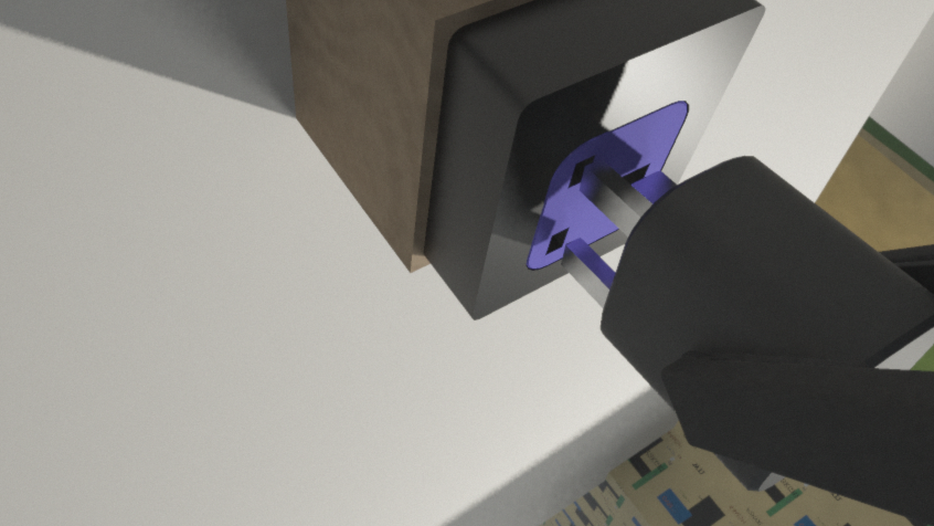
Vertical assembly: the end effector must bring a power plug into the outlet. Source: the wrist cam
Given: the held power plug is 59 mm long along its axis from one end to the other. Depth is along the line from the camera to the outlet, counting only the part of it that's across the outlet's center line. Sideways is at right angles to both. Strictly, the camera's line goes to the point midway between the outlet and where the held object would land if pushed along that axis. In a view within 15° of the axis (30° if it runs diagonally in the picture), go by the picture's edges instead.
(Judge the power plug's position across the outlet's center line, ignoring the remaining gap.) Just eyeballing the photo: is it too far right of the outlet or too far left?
It's too far right.
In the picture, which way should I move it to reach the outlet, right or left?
left
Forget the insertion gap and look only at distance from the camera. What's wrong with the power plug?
Too close to the camera.
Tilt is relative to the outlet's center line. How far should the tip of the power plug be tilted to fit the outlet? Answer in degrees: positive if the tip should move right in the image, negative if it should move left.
+3°
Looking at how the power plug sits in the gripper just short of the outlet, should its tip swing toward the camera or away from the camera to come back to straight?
Its tip should swing 4° toward the camera.
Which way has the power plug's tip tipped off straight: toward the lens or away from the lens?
Away from the lens, by 4°.
